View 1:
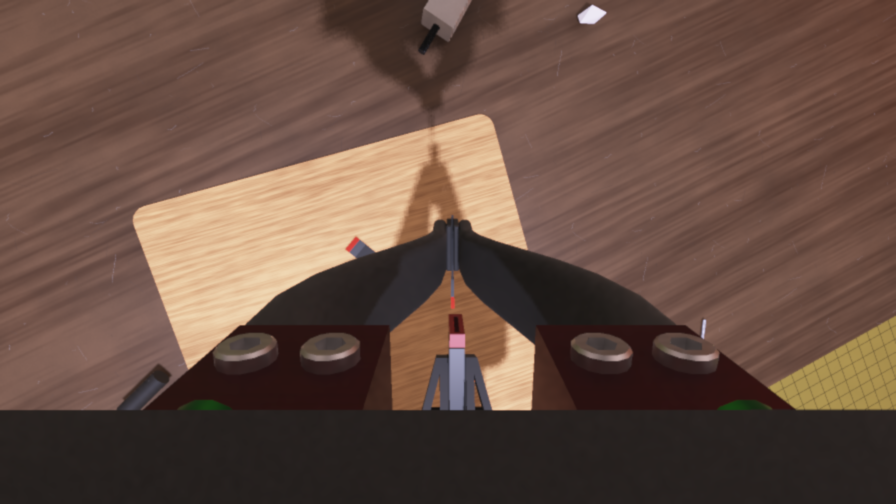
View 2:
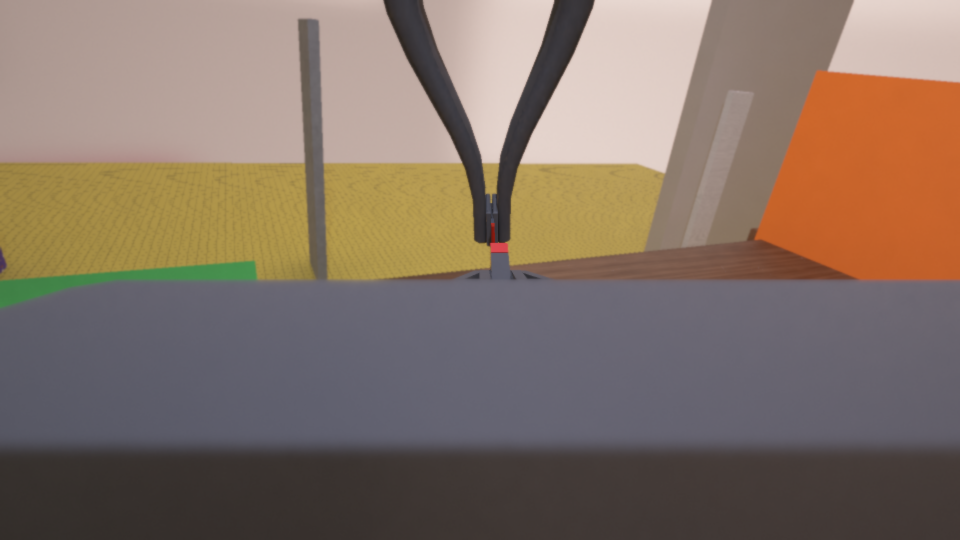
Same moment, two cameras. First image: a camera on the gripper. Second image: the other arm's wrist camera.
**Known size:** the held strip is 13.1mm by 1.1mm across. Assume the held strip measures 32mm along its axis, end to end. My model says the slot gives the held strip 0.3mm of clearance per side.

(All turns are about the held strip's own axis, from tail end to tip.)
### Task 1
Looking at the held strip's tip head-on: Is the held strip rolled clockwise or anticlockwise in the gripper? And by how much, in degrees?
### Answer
0°
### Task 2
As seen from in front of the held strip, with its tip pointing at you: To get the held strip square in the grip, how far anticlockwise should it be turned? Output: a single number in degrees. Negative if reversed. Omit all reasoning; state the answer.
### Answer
0
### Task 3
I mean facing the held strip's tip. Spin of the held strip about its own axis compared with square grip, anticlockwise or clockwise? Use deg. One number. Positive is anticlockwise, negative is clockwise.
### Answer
0
